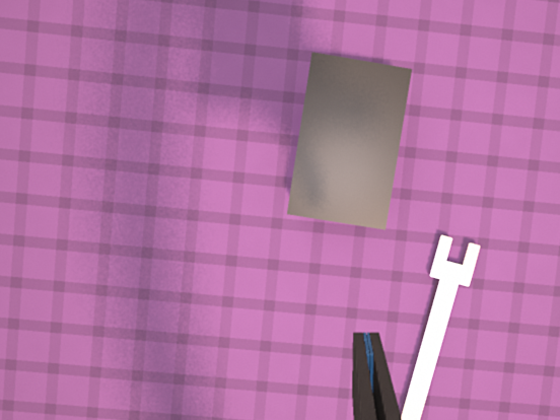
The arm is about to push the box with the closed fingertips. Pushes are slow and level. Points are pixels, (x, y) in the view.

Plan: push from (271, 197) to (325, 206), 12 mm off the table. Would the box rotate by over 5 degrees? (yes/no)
yes
